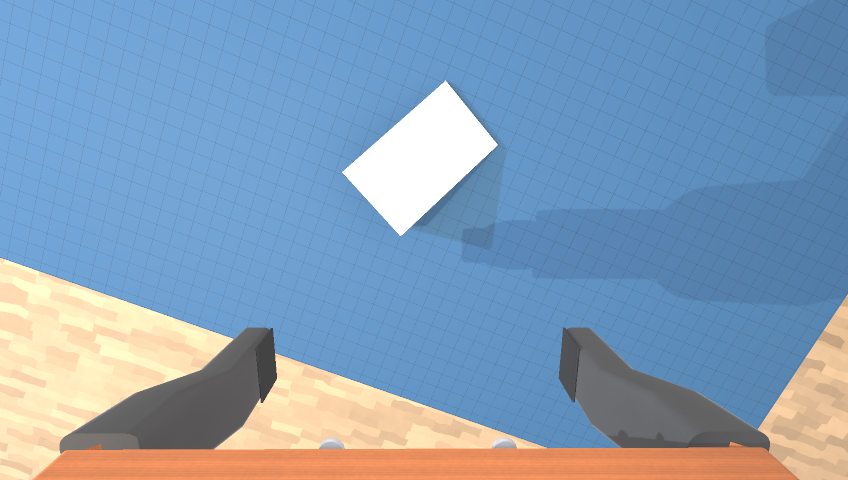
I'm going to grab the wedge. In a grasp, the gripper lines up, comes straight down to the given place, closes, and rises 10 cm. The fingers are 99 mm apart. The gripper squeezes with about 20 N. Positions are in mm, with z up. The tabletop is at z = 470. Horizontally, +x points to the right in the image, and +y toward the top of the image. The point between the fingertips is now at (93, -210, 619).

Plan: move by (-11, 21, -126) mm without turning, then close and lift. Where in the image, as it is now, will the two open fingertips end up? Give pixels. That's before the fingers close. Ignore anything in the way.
(321, 223) and (480, 224)

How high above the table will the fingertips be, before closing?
23 mm

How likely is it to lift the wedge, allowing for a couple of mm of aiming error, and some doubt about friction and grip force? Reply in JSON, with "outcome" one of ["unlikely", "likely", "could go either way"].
{"outcome": "unlikely"}
